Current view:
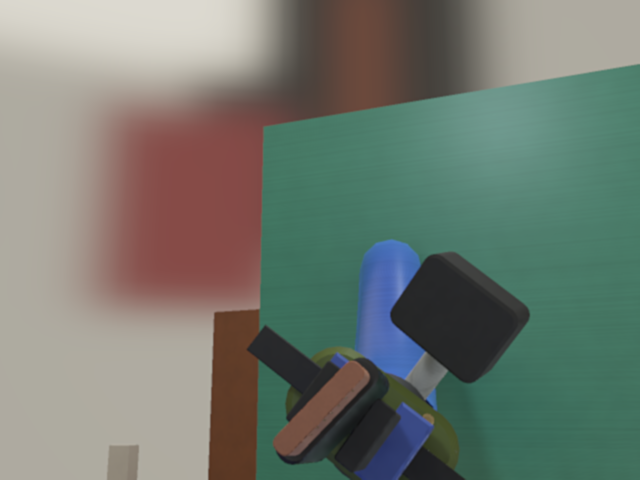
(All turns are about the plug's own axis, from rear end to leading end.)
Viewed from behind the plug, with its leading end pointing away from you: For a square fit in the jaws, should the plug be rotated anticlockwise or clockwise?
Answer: clockwise
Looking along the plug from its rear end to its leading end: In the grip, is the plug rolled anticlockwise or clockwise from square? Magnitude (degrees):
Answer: 8° anticlockwise
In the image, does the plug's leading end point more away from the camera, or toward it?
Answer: toward
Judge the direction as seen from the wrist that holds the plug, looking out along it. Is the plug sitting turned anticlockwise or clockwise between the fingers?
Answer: anticlockwise
